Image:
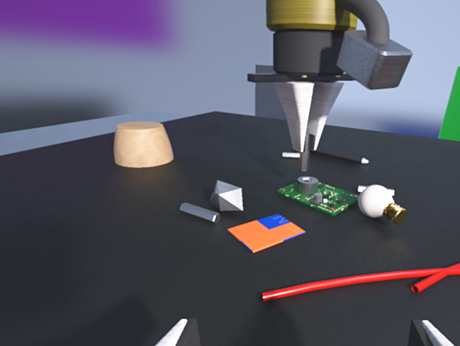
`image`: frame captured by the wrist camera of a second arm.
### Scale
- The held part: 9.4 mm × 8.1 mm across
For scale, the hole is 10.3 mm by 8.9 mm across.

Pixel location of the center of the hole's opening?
[308, 179]

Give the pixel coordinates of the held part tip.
[303, 169]

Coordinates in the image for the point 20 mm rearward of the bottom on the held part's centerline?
[304, 150]

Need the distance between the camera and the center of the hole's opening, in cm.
29.8 cm

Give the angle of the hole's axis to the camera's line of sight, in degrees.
70

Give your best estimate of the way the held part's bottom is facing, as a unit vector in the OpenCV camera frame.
[-0.03, 0.90, 0.44]

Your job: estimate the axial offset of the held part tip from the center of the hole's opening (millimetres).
11

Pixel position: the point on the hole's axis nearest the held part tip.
[308, 170]

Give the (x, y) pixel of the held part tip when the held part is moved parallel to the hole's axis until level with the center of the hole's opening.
[302, 179]

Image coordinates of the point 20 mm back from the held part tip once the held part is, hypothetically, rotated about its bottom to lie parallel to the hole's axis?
[305, 149]

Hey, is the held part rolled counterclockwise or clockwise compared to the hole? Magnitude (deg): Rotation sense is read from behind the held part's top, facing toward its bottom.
Hard to tell from this view: probably between 56° clockwise and 7° clockwise. I'd look again from closer, or from another side.
